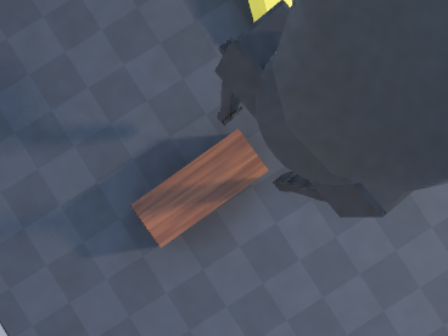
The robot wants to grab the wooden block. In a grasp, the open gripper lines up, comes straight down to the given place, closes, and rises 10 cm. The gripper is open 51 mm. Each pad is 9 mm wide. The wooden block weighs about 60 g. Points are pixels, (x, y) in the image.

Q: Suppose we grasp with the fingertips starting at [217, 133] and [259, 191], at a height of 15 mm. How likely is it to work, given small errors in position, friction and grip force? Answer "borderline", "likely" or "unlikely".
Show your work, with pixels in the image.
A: Way in: clear.
The fingers overlap it by 15 mm from their tips.
Width at the pads: 35 mm
Once gripped, the pads press on it head-on.
Weight: about 60 g
Center of mass: [197, 188], 35 mm horizontally from the middle of where it's gripped
The pads can hold that.
Answer: likely
